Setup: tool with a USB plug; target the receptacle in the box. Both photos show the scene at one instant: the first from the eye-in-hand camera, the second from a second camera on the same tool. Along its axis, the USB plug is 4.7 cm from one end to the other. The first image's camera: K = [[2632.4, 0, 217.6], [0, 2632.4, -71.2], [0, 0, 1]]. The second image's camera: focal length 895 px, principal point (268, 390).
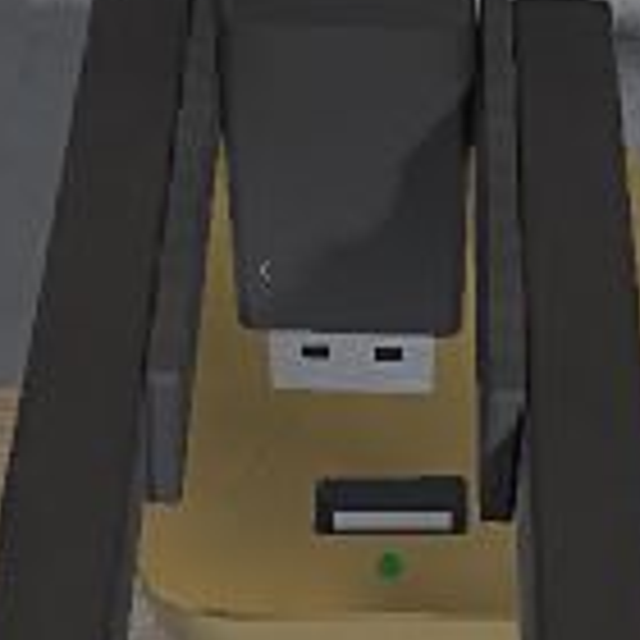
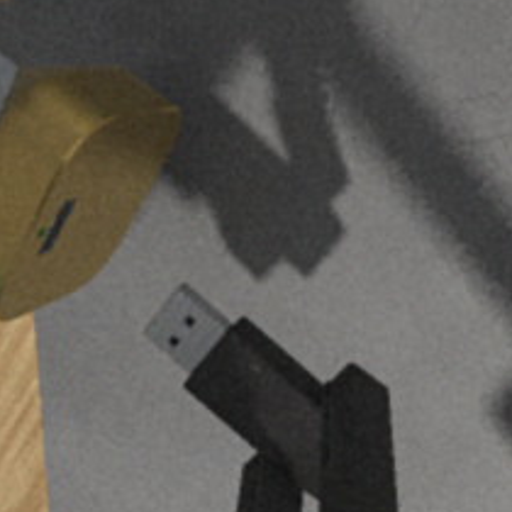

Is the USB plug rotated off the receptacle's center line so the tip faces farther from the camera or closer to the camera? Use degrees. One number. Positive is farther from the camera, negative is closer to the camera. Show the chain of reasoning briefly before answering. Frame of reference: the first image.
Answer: Tip at (353, 366)
30 mm back along its center line: (349, 129)
If it were straight, that would be at (300, 156)
The difference has a component of 15.9 px farther from the camera
At about 13.05 px/mm, that's 15.9 / 13.05 = 1.2 mm
Its back end leans asin(1.2 / 30) = 2° that way, so its tip points closer to the camera
=> -2
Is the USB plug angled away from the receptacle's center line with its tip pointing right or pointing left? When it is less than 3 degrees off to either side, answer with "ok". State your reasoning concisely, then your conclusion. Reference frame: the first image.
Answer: Tip at (353, 366)
30 mm back along its center line: (349, 129)
If it were straight, that would be at (300, 156)
The difference has a component of 54.9 px right
At about 15.36 px/mm, that's 54.9 / 15.36 = 3.6 mm
Its back end leans asin(3.6 / 30) = 7° that way, so its tip points left
=> Left
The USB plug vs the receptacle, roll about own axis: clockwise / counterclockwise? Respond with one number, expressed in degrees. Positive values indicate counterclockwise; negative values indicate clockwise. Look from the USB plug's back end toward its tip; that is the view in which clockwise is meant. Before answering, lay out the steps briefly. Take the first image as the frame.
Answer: Across its tip, its midline runs from (272, 362) to (434, 369)
Matched to the receptacle, that would run from (272, 362) to (434, 369)
So it's rolled about 0°
=> 0
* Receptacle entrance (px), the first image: (391, 505)
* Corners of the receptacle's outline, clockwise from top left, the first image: (316, 477), (468, 476), (467, 534), (313, 534)
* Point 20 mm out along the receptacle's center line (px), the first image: (363, 396)
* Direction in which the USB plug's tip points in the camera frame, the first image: [0.05, 0.64, 0.77]
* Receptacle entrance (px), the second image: (56, 227)
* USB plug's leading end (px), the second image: (162, 307)
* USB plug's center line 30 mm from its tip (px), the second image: (285, 413)
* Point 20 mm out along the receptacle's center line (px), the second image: (141, 291)
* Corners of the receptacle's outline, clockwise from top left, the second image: (63, 201), (77, 197), (50, 250), (36, 256)
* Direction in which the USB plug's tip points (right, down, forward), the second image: [-0.75, -0.65, -0.05]
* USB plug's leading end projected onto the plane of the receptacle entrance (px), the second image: (57, 226)
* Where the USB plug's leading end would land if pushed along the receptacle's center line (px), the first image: (388, 505)
